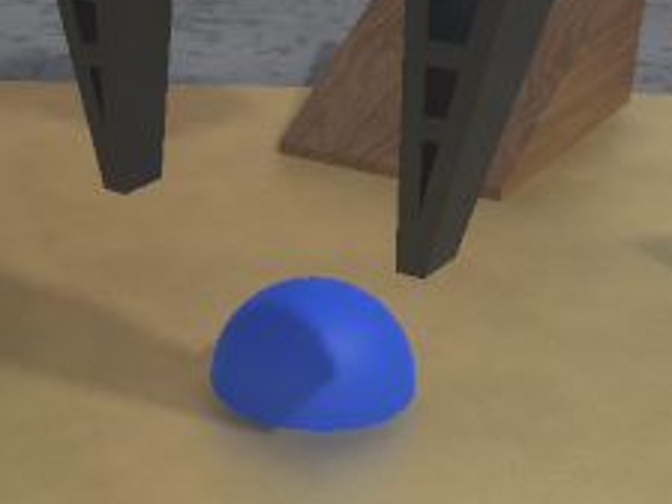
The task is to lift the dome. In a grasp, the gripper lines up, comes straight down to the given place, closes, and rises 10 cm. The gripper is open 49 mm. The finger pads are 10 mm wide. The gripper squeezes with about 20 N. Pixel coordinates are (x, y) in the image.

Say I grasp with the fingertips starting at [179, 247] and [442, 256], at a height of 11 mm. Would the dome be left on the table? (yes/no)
yes
